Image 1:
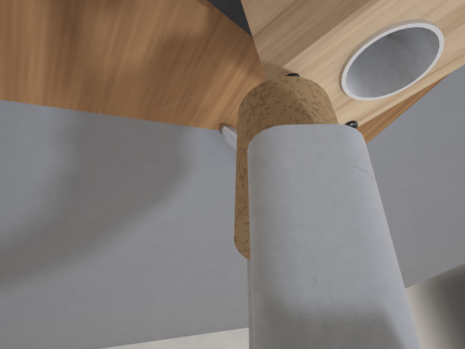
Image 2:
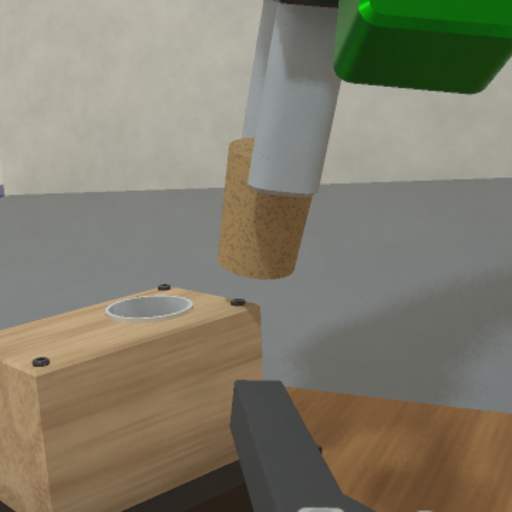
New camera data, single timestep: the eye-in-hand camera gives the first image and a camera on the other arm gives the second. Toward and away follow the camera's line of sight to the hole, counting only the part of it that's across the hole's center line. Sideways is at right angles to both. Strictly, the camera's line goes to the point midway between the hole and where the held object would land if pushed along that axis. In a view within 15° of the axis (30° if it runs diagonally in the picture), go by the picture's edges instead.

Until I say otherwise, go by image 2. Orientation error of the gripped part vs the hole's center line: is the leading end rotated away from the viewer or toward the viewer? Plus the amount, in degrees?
11.3 degrees away

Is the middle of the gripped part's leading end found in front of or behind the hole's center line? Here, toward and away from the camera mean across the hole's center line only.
In front

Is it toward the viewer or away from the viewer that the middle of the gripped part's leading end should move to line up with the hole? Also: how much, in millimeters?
1 mm away

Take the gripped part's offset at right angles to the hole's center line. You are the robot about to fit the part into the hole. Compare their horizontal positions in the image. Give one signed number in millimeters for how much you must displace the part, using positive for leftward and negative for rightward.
+39 mm

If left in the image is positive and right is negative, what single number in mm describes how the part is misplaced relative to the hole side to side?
-39 mm

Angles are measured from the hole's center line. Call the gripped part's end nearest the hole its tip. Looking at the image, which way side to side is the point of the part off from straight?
Left

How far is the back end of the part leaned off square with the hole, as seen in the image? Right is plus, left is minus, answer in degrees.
10.2°
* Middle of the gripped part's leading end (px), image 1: (284, 115)
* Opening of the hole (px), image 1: (391, 65)
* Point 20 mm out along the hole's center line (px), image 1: (418, 115)
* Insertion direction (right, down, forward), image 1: [-0.20, -0.85, 0.49]
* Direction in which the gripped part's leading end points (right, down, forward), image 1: [-0.01, -0.75, 0.66]
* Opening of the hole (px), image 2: (148, 306)
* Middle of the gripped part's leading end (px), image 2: (255, 263)
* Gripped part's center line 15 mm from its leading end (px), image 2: (262, 223)
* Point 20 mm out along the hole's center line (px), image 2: (144, 252)
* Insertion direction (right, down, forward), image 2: [0.10, 0.95, 0.28]
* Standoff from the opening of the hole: 13 mm
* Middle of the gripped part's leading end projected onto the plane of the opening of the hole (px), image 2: (257, 300)
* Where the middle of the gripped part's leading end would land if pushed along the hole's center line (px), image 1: (272, 81)
